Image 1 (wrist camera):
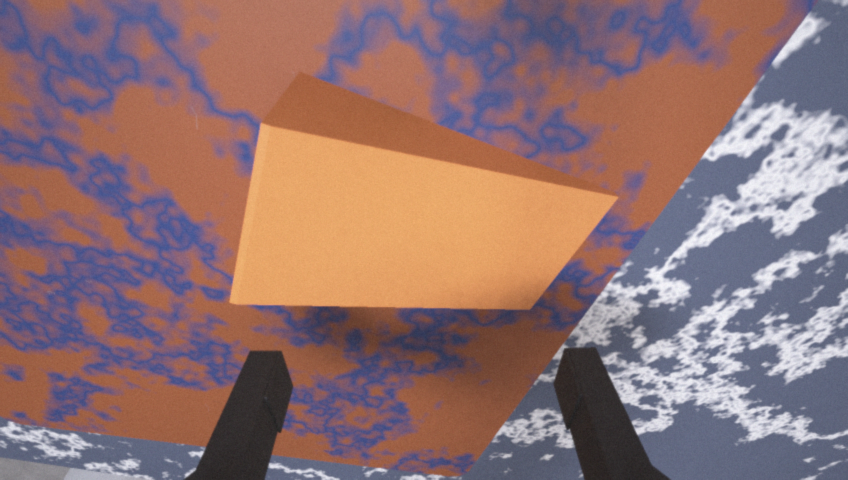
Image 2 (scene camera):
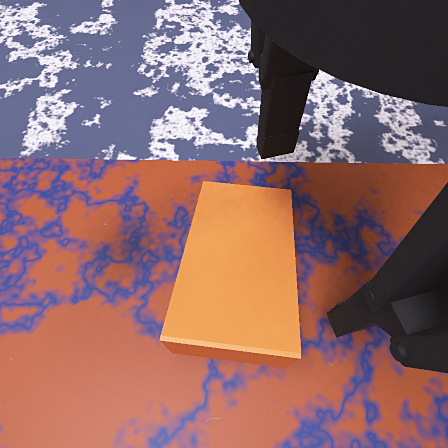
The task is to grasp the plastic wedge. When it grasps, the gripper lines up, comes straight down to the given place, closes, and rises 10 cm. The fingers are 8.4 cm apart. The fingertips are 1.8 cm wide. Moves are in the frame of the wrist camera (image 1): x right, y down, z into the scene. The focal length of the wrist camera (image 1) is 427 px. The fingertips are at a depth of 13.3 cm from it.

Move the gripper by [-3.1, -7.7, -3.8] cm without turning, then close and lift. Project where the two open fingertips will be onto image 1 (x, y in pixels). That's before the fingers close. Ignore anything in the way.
[92, 73] and [470, 71]

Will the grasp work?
No
